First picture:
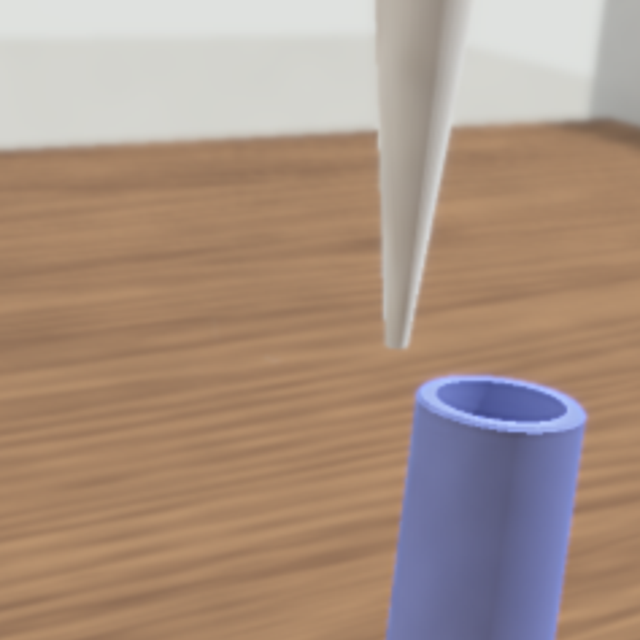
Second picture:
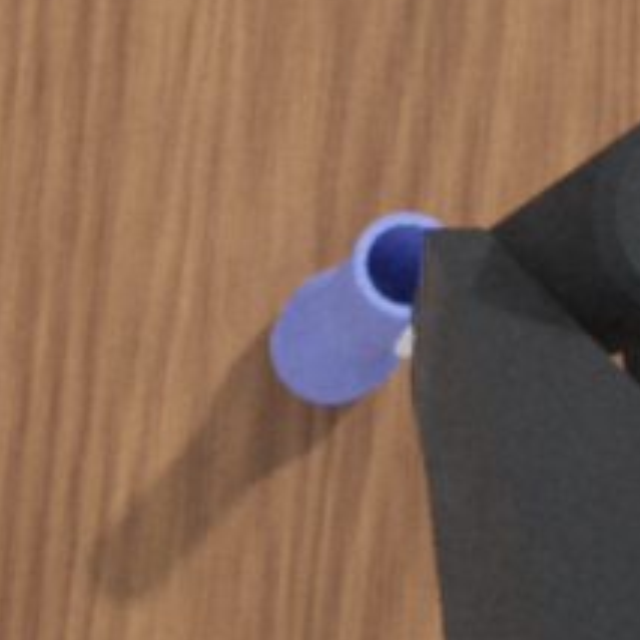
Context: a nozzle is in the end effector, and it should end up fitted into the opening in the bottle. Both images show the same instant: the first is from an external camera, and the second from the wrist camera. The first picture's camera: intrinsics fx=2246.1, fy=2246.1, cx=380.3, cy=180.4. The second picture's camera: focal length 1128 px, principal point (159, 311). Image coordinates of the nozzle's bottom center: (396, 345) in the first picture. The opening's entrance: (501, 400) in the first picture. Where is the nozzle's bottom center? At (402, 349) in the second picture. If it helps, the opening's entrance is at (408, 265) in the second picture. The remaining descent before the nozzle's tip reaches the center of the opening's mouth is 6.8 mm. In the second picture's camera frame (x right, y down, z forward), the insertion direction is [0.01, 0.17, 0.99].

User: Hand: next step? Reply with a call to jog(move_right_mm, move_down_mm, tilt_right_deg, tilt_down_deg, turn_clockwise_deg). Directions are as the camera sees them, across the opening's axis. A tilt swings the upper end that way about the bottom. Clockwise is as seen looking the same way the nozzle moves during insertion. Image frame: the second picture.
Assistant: jog(2.8, -13.8, 0, -3, 0)

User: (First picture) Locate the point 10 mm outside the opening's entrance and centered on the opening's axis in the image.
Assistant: (514, 301)

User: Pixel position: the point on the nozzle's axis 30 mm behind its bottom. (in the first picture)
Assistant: (422, 25)

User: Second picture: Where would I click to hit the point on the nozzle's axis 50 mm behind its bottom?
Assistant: (500, 306)

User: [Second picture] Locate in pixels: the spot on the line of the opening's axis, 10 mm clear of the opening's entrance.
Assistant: (422, 250)

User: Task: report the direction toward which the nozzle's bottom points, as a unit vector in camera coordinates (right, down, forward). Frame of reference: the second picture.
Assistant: [0.02, 0.12, 0.99]

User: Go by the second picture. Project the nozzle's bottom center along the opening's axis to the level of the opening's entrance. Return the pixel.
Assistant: (392, 355)

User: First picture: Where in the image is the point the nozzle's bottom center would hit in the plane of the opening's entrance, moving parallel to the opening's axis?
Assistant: (387, 415)

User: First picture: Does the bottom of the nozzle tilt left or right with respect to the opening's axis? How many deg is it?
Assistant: Right, 2°

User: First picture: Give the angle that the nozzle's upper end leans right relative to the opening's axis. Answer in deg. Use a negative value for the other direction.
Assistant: -2

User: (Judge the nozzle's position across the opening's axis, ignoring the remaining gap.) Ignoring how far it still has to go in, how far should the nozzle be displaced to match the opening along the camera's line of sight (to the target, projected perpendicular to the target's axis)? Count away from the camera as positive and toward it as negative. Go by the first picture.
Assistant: +9.4 mm
